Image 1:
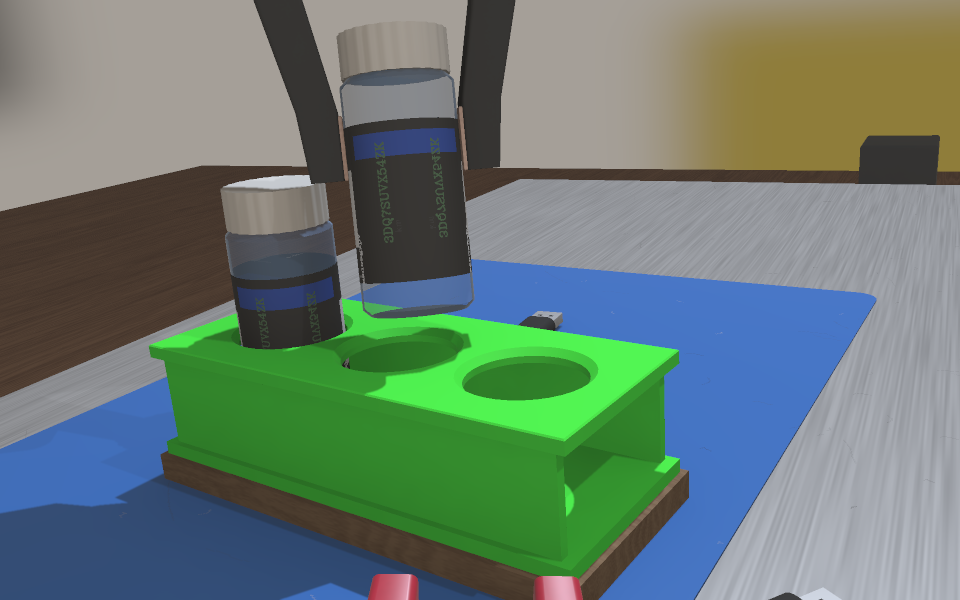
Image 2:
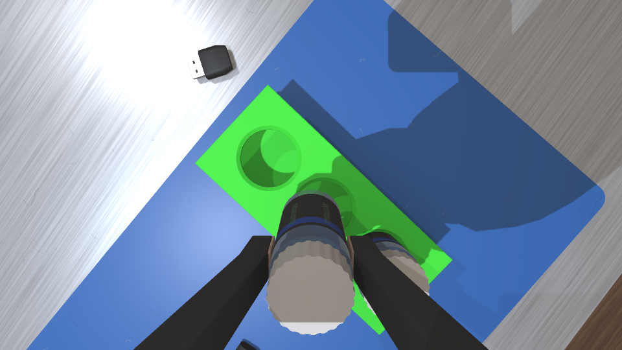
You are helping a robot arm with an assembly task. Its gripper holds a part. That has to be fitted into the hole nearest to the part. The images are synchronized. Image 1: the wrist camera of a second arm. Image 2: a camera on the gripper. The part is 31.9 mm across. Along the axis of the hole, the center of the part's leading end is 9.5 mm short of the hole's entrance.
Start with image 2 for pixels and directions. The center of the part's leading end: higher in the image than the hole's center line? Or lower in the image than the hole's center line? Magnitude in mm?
Lower, 2.3 mm
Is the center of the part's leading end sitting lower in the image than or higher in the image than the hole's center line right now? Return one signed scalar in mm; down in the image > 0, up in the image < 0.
2.3
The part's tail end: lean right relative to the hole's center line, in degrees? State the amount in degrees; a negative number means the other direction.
0
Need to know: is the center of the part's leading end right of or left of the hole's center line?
Left
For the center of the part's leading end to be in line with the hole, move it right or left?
Right
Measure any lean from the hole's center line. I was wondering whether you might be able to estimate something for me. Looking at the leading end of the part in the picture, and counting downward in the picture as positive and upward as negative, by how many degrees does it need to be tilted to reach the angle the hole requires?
+11°
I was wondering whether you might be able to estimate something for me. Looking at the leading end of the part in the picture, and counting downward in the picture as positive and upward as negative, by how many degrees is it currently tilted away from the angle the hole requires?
-11°
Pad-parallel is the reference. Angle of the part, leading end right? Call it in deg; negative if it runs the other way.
0
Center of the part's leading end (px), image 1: x=419, y=311
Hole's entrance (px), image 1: x=398, y=347
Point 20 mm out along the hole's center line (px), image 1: x=391, y=280
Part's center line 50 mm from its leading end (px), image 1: x=401, y=134
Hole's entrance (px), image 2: x=323, y=209
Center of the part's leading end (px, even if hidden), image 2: x=311, y=216
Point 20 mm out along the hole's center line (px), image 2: x=325, y=215
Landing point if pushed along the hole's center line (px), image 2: x=311, y=213
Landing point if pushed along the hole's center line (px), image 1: x=422, y=342
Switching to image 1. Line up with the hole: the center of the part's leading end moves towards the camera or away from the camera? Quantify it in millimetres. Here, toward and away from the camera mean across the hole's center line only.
Towards, 2.5 mm
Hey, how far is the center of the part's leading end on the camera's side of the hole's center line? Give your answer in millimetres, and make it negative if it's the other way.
-2.5
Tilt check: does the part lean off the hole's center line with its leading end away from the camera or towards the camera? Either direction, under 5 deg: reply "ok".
Towards
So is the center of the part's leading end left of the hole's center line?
No
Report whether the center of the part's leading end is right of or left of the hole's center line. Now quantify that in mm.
Right, 7.0 mm
